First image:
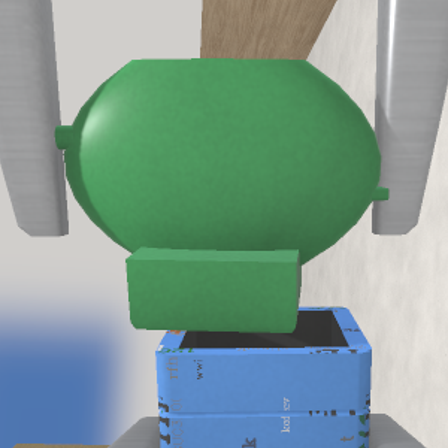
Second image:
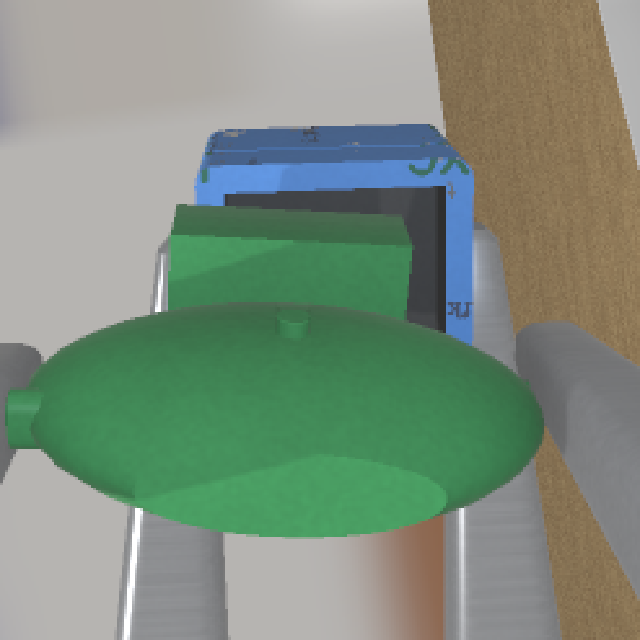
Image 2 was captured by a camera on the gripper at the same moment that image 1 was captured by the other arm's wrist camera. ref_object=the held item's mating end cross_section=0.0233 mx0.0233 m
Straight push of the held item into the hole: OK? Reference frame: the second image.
Not yet. Tilt the held item's tail end 5 degrees toward the camera, pivoting on its leading end. Twist it 5 degrees counterclockwise, as seen from its tail end. Shift the held item 6.1 mm right. Then slide it straight in.
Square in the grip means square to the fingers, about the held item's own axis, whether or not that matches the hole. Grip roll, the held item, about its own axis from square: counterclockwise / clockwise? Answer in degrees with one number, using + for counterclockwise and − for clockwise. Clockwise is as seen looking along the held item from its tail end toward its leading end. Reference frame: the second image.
-5
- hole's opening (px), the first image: (264, 327)
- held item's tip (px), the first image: (225, 307)
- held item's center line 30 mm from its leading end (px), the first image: (219, 106)
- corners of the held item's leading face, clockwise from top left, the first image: (171, 287), (298, 290), (291, 333), (136, 329)
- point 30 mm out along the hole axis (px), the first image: (262, 130)
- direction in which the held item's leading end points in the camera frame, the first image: [0.00, 0.94, 0.33]
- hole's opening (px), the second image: (337, 295)
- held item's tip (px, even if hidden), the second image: (283, 308)
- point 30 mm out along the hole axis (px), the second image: (359, 404)
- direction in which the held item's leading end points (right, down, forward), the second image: [-0.07, -0.32, 0.94]
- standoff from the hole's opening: 3.2 mm
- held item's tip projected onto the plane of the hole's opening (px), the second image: (282, 298)
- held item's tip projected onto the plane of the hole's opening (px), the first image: (225, 327)
